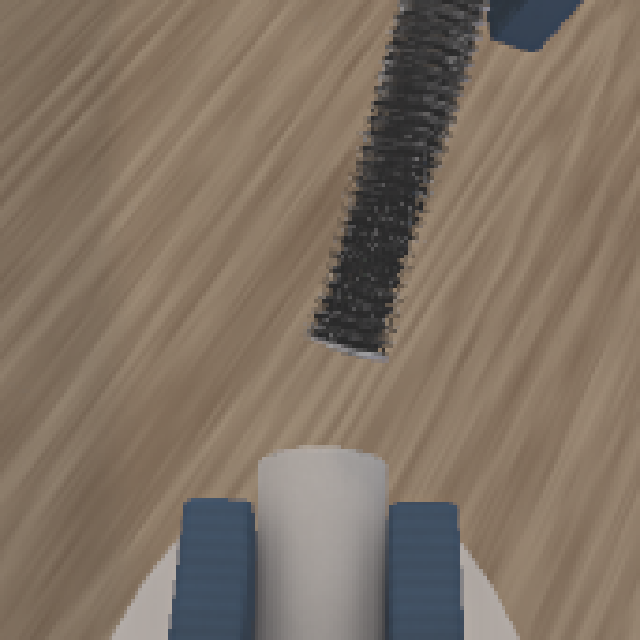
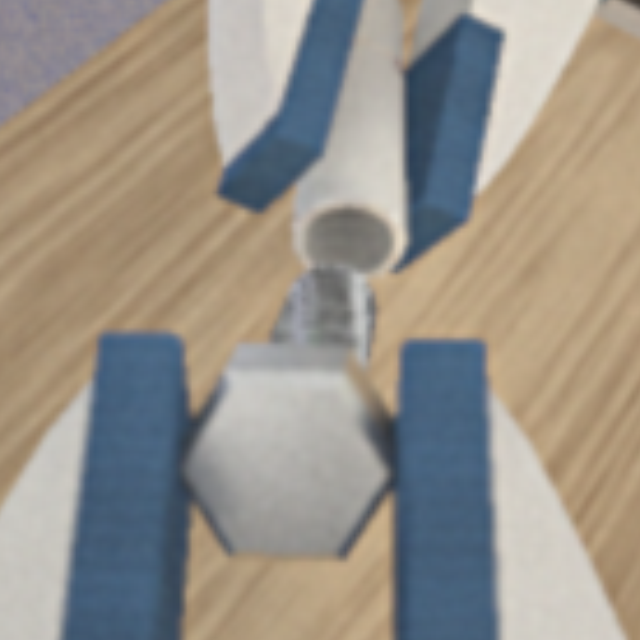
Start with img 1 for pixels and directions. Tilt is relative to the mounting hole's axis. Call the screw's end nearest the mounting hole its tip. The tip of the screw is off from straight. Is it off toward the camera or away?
away

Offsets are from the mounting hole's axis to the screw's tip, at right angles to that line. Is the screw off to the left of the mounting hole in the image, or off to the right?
It's off to the right.

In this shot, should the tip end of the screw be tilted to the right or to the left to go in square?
It should be tilted to the right.

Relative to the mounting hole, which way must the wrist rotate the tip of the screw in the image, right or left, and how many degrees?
Right, 15 degrees

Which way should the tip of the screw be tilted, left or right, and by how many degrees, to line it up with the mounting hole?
Right, 15 degrees
